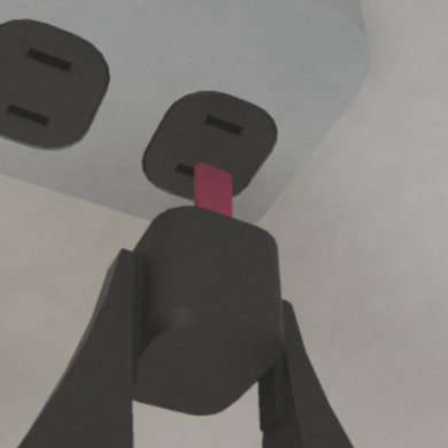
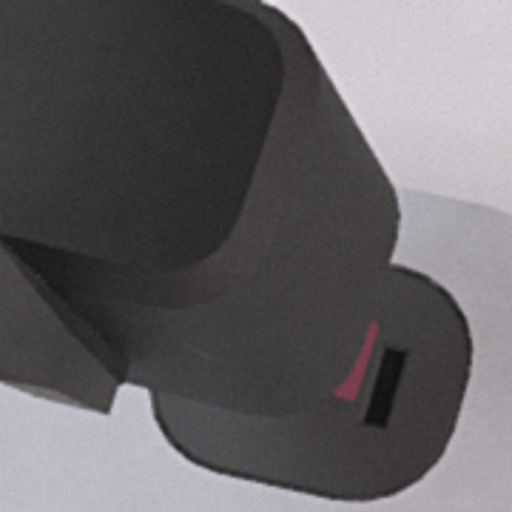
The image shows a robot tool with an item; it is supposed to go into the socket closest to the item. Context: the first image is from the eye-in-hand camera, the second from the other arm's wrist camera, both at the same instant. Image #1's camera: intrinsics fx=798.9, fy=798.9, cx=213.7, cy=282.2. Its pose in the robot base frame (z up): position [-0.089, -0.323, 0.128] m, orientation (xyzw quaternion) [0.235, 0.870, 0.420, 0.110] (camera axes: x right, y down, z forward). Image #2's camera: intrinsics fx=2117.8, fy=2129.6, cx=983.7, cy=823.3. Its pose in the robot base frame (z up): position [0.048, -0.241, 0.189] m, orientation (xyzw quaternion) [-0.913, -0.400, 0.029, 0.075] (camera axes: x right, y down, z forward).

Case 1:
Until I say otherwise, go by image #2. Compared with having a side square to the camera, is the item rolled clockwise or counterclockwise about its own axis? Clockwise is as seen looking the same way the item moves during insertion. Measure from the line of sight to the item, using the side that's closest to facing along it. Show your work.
Across its tip, its midline runs from (270, 381) to (294, 307)
Square to the camera, that would run from (250, 368) to (313, 319)
So it's rolled about 35° counterclockwise
So: Counterclockwise

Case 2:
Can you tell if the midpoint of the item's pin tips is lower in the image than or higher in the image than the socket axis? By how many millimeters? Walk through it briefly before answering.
Tip at (282, 344), socket at (311, 368)
Gap along the axis ≈ 10.2 mm
Pushed straight in, it lands at (320, 390)
Its miss has a component of 22.2 px toward the bottom of the picture
Scale that way ≈ 11.4 px/mm
Offset = 22.2 / 11.4 = 1.9 mm
So: Lower, 1.9 mm
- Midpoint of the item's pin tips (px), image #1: (196, 192)
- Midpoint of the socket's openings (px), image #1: (208, 151)
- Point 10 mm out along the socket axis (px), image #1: (208, 189)
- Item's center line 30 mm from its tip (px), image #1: (195, 332)
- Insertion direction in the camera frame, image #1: [-0.01, -0.78, 0.62]
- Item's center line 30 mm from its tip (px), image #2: (135, 167)
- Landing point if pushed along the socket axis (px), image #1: (197, 153)
